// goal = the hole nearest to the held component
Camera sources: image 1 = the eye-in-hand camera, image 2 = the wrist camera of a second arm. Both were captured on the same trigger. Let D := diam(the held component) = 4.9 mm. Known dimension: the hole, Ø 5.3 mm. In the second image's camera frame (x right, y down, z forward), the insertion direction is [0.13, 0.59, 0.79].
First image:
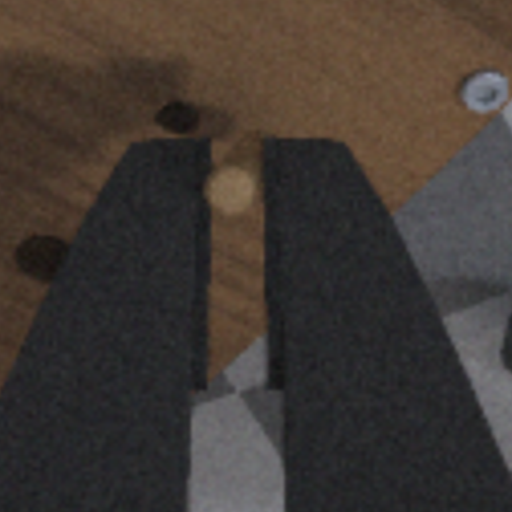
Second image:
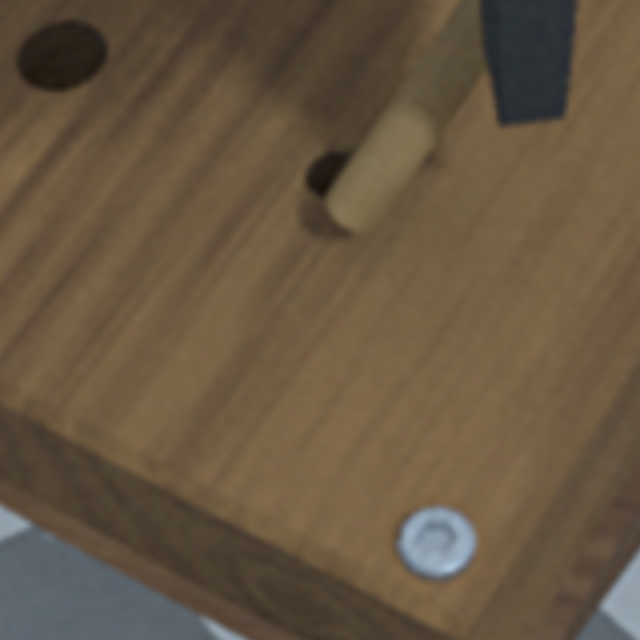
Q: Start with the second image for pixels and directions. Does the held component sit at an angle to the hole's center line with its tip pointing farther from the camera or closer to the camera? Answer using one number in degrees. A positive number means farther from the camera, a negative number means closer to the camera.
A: -4.9
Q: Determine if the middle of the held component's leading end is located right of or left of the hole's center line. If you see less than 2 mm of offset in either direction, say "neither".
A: neither
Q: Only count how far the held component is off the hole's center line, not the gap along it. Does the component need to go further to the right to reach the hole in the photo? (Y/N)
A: N
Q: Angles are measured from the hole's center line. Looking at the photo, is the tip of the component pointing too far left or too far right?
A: It's pointing too far left.
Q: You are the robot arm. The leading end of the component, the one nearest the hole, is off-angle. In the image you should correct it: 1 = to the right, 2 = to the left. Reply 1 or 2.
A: 1
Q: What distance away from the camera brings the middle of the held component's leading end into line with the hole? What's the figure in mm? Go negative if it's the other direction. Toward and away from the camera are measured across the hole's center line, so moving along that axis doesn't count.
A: 10
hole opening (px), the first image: x=177, y=120
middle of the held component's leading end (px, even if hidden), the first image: x=257, y=148
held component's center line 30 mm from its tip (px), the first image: x=235, y=180
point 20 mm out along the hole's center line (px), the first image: x=172, y=224
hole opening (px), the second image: x=333, y=172
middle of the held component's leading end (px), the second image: x=349, y=213
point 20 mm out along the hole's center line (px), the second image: x=309, y=26
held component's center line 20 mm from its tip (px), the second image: x=463, y=50
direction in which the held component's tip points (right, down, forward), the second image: [-0.41, 0.64, 0.64]
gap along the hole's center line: 7 mm
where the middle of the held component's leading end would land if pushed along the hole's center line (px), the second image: x=357, y=262
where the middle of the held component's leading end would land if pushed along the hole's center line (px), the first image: x=257, y=112
